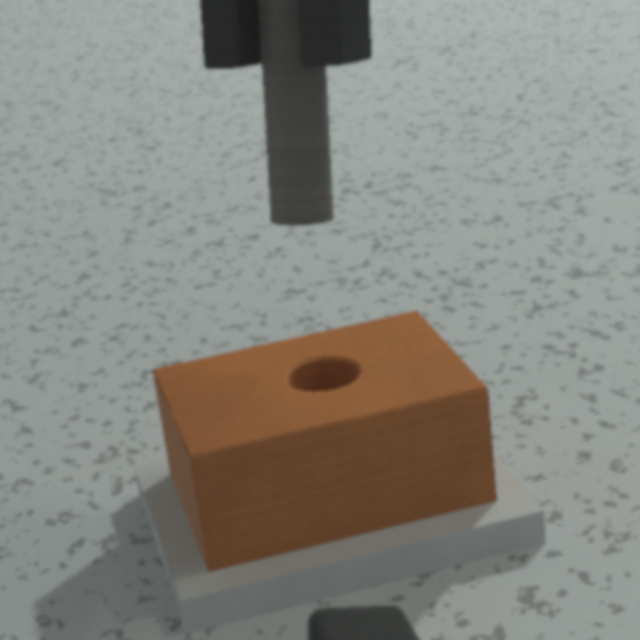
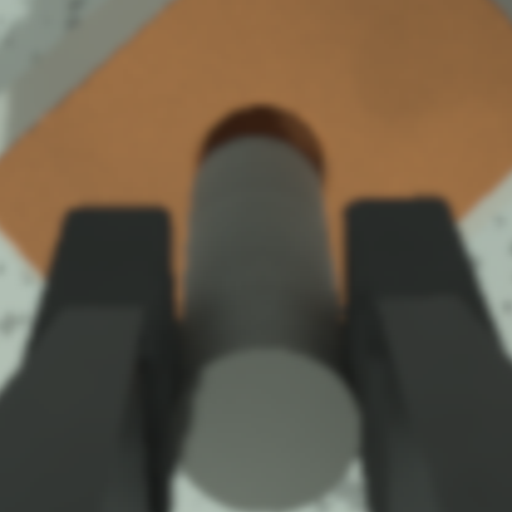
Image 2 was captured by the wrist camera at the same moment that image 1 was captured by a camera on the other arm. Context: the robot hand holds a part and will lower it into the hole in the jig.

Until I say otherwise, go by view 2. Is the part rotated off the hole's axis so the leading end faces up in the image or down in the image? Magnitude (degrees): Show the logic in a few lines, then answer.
Leading end at [256, 201]
30 mm back along its center line: [261, 338]
If it were straight, that would be at [248, 256]
The difference has a component of 83.3 px down in the image
At about 14.08 px/mm, that's 83.3 / 14.08 = 5.9 mm
Its tail end leans asin(5.9 / 30) = 11° that way, so its leading end points up in the image
Final answer: 11 deg up
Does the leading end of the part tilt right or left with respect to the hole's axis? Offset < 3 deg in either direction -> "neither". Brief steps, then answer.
Leading end at [256, 201]
30 mm back along its center line: [261, 338]
If it were straight, that would be at [248, 256]
The difference has a component of 12.8 px right
At about 14.52 px/mm, that's 12.8 / 14.52 = 0.9 mm
Its tail end leans asin(0.9 / 30) = 2° that way, so its leading end points left
Final answer: neither
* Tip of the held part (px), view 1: [302, 220]
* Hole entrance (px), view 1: [322, 373]
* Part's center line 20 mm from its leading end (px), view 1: [296, 110]
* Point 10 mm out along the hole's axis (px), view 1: [316, 325]
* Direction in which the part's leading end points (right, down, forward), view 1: [0.06, 0.98, 0.19]
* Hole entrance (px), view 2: [261, 168]
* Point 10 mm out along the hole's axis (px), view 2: [260, 179]
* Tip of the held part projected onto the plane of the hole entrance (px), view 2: [262, 164]
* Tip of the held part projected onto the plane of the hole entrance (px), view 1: [321, 374]
